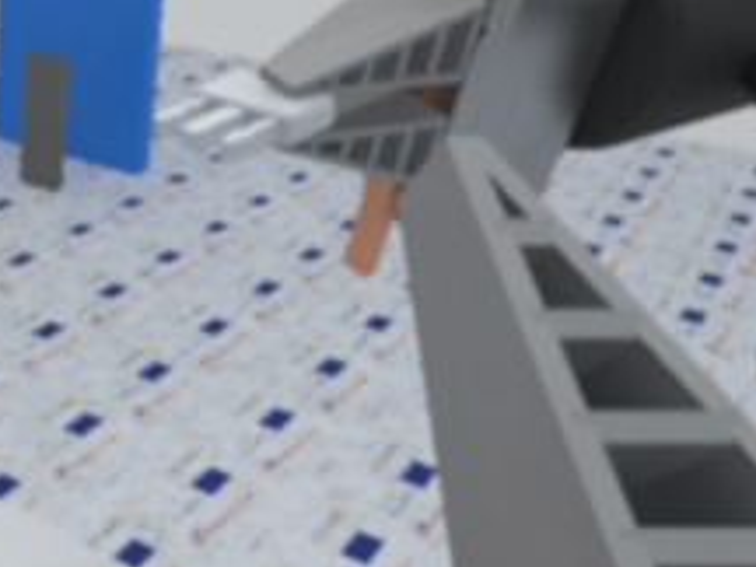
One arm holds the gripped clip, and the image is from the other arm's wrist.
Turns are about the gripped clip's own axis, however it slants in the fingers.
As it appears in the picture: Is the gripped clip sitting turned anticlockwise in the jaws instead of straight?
yes

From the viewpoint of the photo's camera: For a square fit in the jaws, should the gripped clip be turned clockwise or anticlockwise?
clockwise

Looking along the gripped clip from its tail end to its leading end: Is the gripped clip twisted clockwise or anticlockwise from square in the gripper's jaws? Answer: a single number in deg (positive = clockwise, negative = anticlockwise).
12

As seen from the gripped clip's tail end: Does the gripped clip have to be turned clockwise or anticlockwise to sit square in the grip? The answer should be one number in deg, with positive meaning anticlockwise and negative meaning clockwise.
12
